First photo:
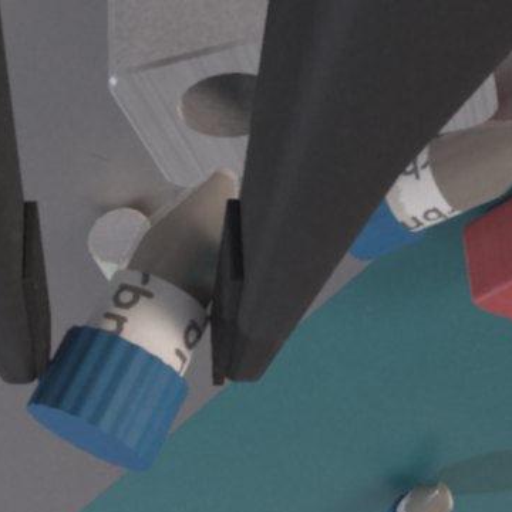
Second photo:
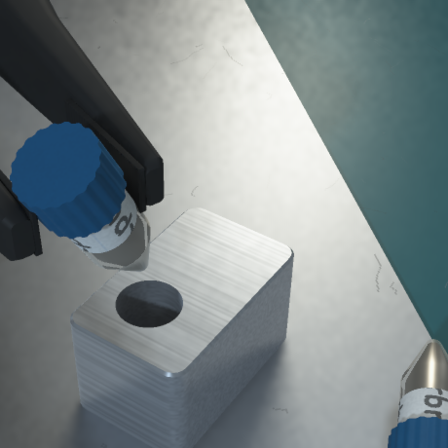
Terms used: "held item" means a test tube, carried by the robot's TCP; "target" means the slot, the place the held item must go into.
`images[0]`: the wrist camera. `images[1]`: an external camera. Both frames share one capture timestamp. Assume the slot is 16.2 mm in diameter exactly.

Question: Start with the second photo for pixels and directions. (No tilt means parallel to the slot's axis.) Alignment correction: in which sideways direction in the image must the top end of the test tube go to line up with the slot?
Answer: Right

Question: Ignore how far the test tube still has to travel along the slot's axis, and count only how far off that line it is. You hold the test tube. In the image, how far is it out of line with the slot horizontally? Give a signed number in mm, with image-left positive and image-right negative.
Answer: +1.5 mm

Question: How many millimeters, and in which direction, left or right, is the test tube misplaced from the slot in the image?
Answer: 1.5 mm, left

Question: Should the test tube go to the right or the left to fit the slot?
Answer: It should go to the right.

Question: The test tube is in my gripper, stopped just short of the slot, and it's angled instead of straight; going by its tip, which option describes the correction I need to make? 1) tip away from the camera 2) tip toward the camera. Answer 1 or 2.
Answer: 2
